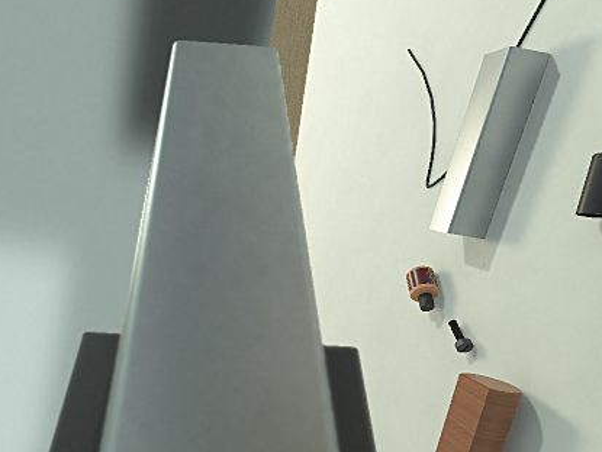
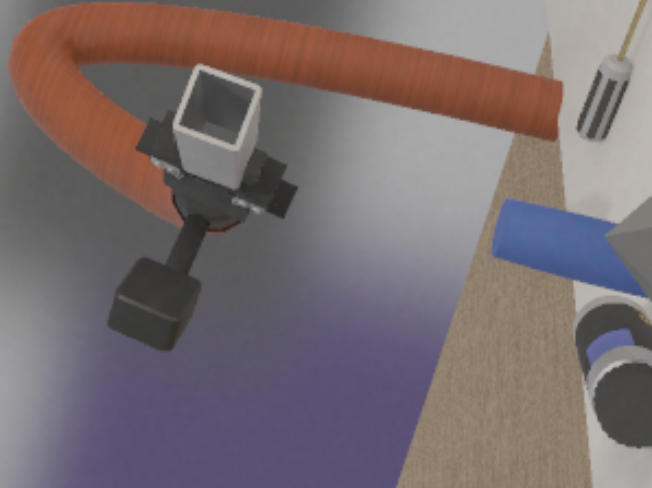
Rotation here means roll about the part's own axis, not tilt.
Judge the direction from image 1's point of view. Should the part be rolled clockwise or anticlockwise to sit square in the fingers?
Anticlockwise

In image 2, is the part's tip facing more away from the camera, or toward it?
Toward

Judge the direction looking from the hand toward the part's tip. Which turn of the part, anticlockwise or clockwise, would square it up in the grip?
Anticlockwise

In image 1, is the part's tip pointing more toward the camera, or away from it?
Away
